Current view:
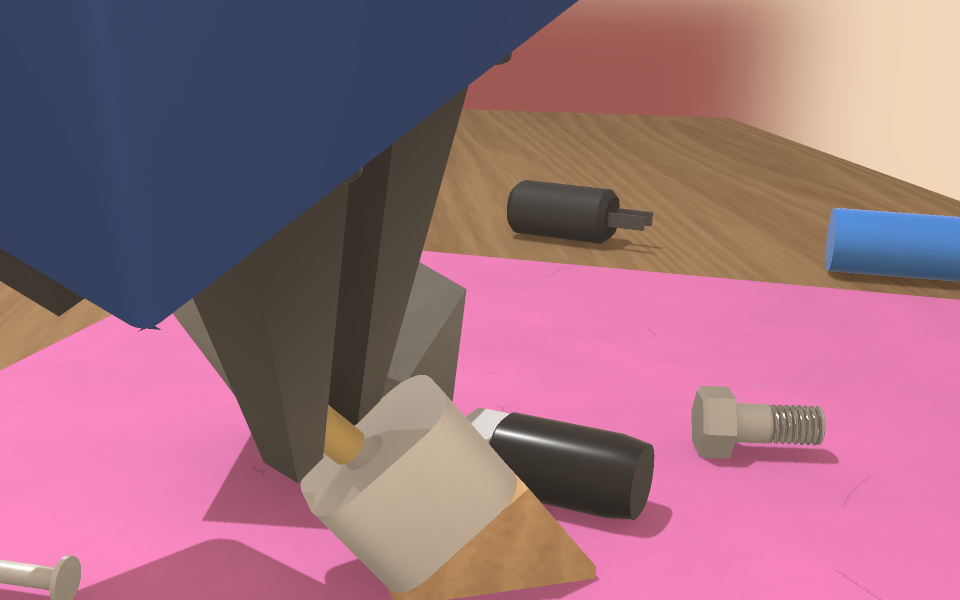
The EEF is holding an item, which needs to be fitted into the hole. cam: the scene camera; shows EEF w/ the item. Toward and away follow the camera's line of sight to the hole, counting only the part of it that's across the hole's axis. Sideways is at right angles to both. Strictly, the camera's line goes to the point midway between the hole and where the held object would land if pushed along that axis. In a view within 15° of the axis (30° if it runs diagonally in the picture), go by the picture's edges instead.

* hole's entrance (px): (364, 452)
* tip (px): (349, 447)
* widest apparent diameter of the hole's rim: 46 px
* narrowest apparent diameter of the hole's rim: 20 px
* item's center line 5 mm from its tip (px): (330, 432)
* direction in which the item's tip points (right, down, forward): [0.61, 0.59, 0.53]
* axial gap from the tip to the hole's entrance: 3 mm
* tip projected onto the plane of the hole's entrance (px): (359, 458)
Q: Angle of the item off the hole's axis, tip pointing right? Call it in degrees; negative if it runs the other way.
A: 7
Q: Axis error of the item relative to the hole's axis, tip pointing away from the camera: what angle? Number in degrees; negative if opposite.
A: 6
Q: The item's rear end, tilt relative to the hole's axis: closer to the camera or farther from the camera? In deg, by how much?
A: 6° closer
